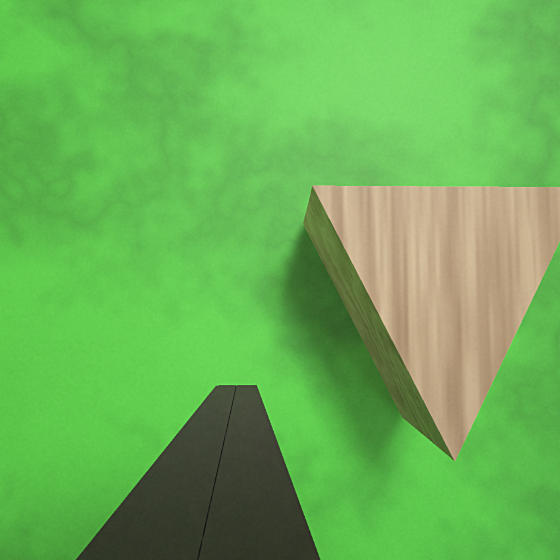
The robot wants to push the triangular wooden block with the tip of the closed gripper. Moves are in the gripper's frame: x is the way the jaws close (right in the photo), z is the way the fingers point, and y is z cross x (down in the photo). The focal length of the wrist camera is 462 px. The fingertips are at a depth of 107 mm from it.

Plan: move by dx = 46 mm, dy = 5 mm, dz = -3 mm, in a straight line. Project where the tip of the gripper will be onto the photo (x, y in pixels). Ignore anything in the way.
(436, 421)

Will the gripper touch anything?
Yes

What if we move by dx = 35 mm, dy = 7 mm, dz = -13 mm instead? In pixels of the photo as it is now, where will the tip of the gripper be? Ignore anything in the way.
(402, 457)

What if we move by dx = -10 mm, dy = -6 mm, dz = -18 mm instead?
(174, 424)

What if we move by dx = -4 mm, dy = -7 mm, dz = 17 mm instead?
(228, 332)
